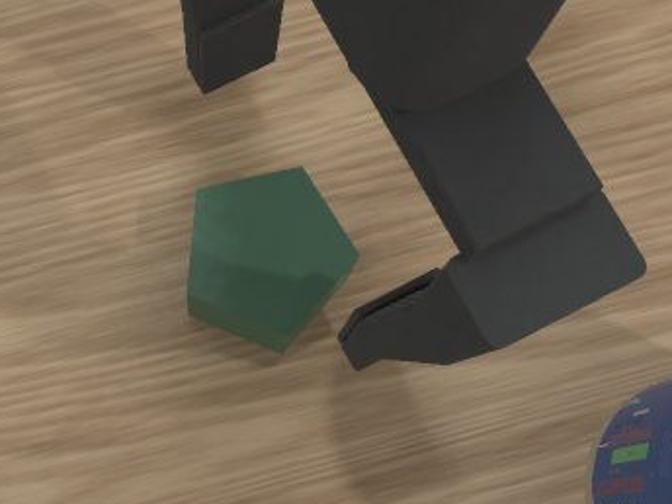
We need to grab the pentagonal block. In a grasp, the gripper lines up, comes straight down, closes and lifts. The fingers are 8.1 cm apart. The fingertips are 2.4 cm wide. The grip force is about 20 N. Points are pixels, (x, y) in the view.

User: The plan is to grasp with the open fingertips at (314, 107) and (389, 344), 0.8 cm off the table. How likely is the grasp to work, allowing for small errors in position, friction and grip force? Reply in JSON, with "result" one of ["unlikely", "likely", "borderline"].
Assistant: {"result": "unlikely"}
